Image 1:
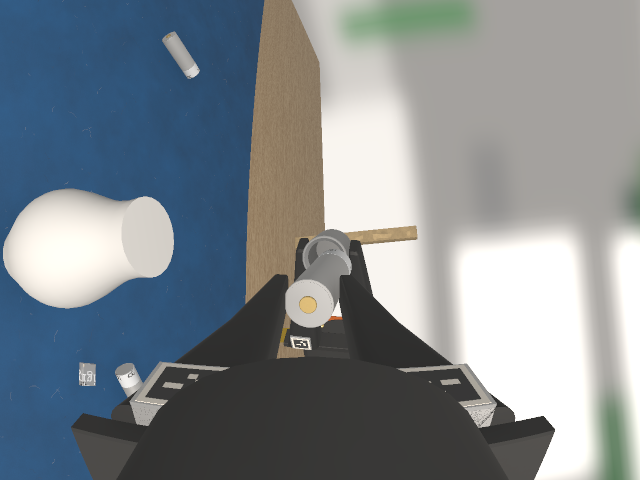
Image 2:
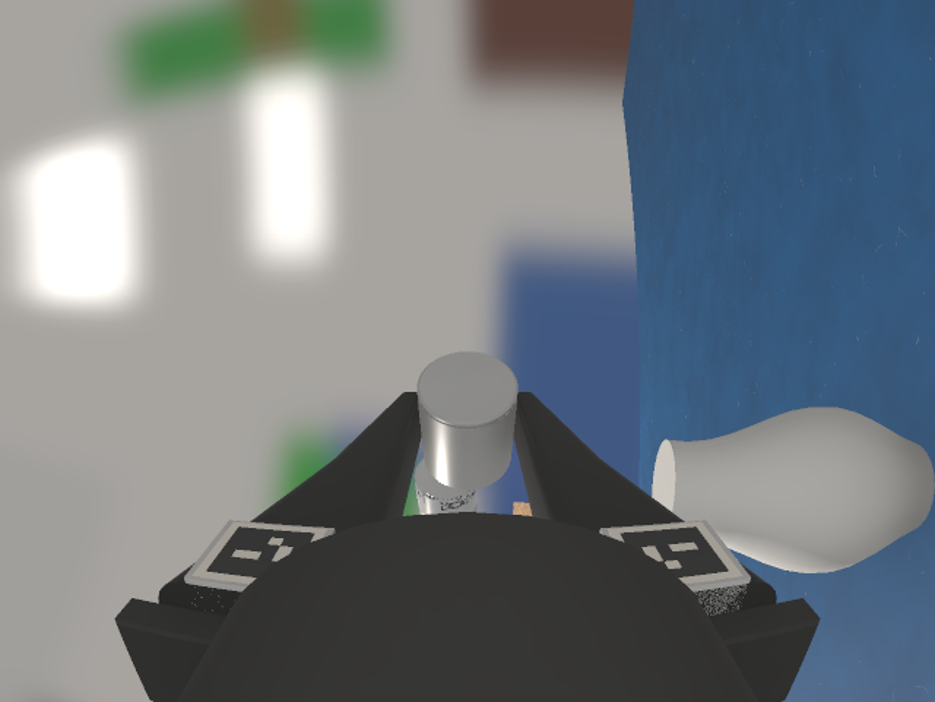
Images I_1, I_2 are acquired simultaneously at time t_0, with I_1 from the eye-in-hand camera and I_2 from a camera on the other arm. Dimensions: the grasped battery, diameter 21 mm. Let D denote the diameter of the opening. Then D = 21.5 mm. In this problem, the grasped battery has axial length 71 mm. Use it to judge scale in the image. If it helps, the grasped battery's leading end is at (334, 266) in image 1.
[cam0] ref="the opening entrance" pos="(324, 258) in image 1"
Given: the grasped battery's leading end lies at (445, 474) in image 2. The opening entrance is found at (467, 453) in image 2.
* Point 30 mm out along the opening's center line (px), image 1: (314, 269)
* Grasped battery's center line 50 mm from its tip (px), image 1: (317, 290)
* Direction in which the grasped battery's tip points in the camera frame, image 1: [0.19, -0.15, 0.97]
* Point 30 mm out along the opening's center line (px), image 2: (467, 501)
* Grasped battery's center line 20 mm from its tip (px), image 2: (447, 505)
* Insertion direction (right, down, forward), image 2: [0.00, -0.73, -0.68]
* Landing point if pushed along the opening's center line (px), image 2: (445, 460)
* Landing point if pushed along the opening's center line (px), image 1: (335, 263)
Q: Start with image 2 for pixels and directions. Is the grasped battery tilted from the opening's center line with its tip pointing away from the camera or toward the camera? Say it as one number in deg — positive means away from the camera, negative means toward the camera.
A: 0
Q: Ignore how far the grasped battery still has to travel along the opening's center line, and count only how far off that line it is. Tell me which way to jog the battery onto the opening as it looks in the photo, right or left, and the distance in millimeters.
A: Right, 7 millimeters
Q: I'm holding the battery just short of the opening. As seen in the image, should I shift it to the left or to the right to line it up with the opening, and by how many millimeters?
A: To the right, 7 mm
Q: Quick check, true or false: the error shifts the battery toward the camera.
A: True
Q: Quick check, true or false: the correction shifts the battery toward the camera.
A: False
